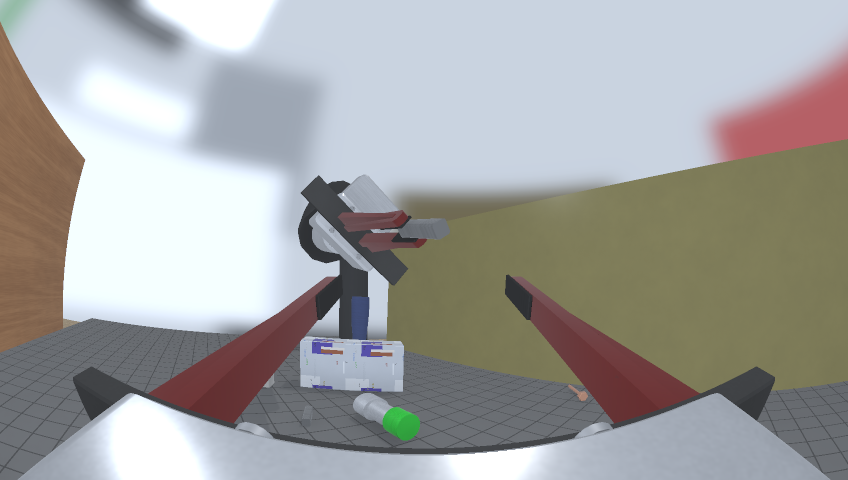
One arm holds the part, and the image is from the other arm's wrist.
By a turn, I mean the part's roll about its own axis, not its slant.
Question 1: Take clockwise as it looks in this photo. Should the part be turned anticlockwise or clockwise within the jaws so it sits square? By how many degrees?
anticlockwise, 18.5°

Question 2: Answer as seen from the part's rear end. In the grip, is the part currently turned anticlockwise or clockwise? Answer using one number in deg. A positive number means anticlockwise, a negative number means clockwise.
18.5

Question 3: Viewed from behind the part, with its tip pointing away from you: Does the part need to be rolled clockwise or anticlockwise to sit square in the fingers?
clockwise
